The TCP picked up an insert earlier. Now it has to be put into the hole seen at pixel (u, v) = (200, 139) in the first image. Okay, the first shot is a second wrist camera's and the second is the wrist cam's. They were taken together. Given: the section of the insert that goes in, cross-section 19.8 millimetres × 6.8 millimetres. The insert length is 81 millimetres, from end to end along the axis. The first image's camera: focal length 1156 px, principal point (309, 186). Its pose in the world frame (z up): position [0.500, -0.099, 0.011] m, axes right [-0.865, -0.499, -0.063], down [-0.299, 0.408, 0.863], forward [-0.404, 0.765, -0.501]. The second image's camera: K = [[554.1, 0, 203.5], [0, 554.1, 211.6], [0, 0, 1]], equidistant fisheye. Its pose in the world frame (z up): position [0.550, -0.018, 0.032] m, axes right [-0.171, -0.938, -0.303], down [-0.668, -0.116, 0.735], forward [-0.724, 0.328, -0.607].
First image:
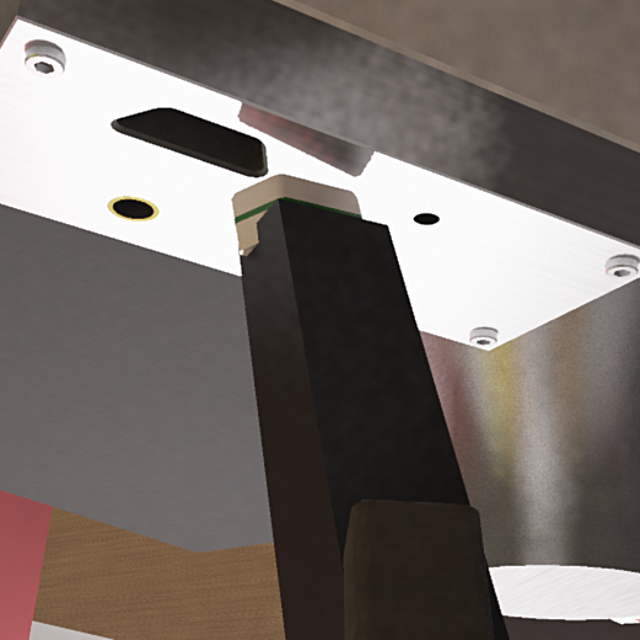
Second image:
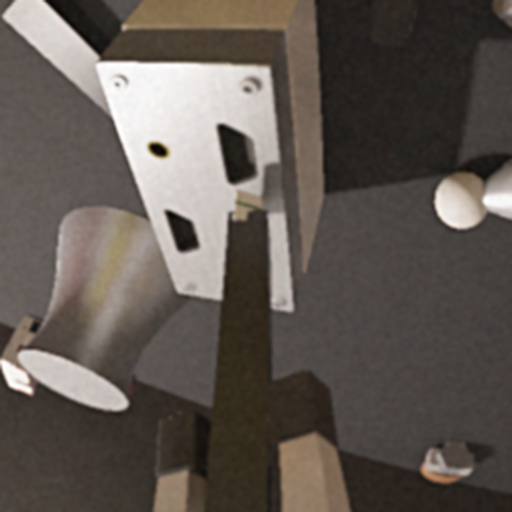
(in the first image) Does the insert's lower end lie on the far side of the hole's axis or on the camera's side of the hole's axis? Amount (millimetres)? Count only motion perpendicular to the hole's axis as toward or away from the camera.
Far side, 3.4 mm
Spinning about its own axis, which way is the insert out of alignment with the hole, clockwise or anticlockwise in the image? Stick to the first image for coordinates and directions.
It's out clockwise.
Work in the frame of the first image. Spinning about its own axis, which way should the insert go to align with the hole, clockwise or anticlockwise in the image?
It should go anticlockwise.
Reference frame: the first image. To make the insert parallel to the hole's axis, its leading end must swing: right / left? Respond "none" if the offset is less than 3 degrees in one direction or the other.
Right
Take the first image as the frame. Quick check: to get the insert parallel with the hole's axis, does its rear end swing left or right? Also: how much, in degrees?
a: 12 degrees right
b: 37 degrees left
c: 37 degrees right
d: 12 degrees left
d
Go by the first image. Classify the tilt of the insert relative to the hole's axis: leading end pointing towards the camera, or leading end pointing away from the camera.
Away
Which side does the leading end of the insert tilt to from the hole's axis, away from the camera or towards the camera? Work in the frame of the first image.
Away
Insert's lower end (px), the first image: (305, 196)
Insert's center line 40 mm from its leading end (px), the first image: (363, 478)
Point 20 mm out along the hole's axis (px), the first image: (182, 276)
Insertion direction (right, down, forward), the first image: [0.06, -0.86, 0.50]
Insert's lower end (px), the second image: (250, 209)
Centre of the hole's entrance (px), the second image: (238, 156)
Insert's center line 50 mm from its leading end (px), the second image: (245, 387)
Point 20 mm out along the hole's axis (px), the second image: (216, 212)
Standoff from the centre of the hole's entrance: 5.0 mm
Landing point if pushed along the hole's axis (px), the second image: (255, 196)
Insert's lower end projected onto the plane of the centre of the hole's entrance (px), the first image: (307, 164)
